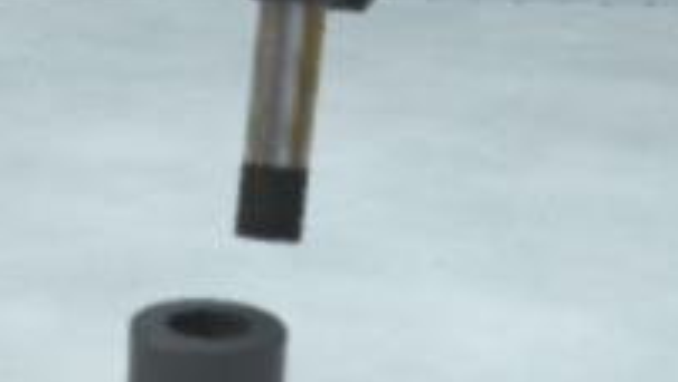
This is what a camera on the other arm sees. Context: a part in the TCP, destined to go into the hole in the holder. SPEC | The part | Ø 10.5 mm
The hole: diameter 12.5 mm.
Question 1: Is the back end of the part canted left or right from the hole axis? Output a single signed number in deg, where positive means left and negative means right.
-3

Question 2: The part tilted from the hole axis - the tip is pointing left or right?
Left

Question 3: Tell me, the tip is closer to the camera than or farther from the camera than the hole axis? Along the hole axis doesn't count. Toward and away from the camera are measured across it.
Farther

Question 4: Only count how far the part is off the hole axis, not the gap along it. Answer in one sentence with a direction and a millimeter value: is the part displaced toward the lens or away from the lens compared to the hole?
It is displaced 27 mm away from the lens.

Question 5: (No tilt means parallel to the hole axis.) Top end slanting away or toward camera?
away

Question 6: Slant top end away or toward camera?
toward

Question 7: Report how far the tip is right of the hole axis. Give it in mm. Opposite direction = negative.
8

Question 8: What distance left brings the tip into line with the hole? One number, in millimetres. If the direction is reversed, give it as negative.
8
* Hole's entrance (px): (208, 323)
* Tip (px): (267, 239)
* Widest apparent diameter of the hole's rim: 88 px
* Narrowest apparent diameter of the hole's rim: 30 px
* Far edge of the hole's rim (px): (210, 309)
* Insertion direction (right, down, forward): [-0.02, 0.95, 0.31]
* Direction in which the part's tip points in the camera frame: [-0.10, 0.99, 0.09]
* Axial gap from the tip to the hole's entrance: 5 mm
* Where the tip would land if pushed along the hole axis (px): (265, 267)
